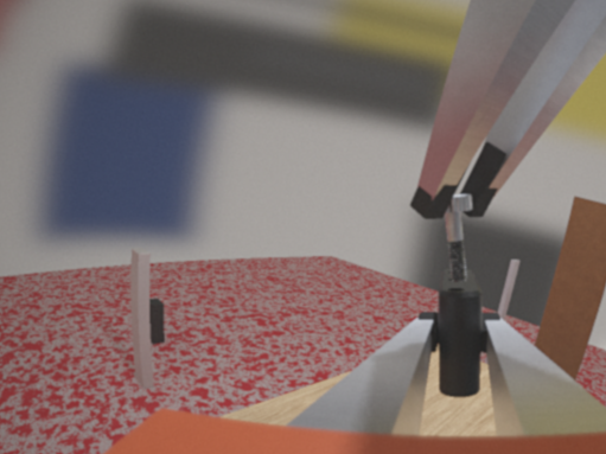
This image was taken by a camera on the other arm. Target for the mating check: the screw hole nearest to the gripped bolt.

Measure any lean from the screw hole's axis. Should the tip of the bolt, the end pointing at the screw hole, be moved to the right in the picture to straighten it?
No
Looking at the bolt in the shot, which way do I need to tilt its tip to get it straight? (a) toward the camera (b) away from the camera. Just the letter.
a
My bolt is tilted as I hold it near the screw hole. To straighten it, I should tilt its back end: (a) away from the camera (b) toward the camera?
a
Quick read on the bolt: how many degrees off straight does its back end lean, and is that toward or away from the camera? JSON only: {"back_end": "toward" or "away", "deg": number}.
{"back_end": "toward", "deg": 7}
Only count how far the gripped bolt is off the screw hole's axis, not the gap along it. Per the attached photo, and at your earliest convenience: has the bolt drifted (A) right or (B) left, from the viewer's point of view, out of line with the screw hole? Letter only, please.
A
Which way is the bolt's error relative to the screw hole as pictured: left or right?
Right
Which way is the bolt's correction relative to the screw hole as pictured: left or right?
Left
